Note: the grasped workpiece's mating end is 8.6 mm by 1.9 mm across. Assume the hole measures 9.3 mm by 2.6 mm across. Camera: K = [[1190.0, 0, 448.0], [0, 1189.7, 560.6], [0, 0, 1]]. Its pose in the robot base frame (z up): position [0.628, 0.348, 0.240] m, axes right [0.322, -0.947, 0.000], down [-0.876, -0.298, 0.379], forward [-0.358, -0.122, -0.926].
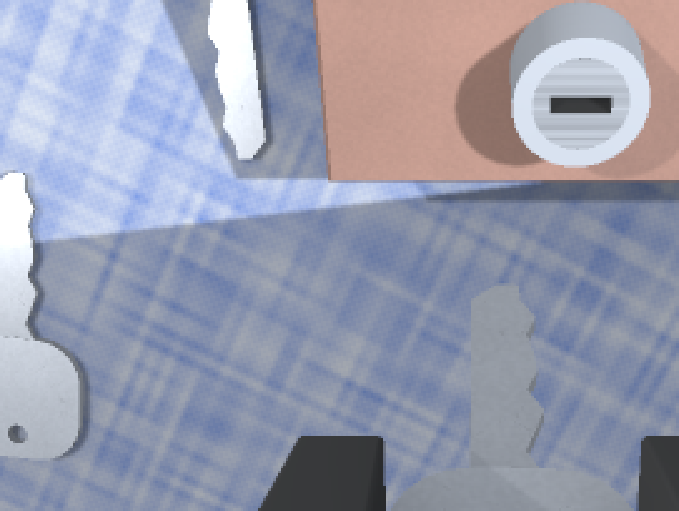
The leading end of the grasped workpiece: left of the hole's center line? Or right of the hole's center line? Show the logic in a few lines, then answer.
Tip at x=506, y=290, hole at x=581, y=105
Gap along the axis ≈ 48.2 mm
Pushed straight in, it lands at x=496, y=88
Its miss has a component of 82.8 px left
Scale that way ≈ 6.8 px/mm
Offset = 82.8 / 6.8 = 12.2 mm
Answer: Left
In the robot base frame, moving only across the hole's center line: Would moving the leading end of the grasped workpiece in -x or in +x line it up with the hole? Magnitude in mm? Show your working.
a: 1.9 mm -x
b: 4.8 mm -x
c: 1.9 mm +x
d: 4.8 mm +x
Move right ≈ 12.2 mm, along [0.44, -0.89, 0.07]
Move away from the camera ≈ 4.4 mm, along [-0.78, -0.42, -0.46]
x: 12.2 × 0.44 + 4.4 × -0.78 = 1.9 mm
Answer: c
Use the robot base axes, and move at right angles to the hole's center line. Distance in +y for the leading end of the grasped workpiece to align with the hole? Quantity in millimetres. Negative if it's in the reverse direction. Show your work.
Move right ≈ 12.2 mm, along [0.44, -0.89, 0.07]
Move away from the camera ≈ 4.4 mm, along [-0.78, -0.42, -0.46]
y: 12.2 × -0.89 + 4.4 × -0.42 = -12.7 mm
Answer: -12.7
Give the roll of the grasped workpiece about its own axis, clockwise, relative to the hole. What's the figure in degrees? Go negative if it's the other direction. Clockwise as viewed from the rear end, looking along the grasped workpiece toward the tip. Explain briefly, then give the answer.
Across its tip, its midline runs from x=496, y=290 to x=517, y=291
Matched to the hole, that would run from x=496, y=290 to x=517, y=291
So it's rolled about 0°
Answer: 0
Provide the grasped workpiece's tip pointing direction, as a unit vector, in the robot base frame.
[0.44, 0.13, -0.89]
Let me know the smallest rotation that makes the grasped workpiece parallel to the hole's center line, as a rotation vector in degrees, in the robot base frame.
[1, 0, 0]
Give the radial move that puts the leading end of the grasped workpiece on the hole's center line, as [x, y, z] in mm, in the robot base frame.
[2.0, -12.7, -1.2]
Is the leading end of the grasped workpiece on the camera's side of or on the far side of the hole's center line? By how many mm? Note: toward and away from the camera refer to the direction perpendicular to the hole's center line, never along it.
Camera's side, 4.4 mm
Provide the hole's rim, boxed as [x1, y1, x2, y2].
[549, 96, 613, 113]
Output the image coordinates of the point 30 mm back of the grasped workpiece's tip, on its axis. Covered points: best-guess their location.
x=511, y=467
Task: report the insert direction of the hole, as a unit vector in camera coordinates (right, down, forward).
[0.00, -0.76, 0.64]
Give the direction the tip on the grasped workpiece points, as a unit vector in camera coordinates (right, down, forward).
[0.02, -0.76, 0.64]
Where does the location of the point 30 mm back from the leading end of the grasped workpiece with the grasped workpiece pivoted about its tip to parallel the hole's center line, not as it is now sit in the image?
x=515, y=467
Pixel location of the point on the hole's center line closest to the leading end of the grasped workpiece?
x=609, y=307
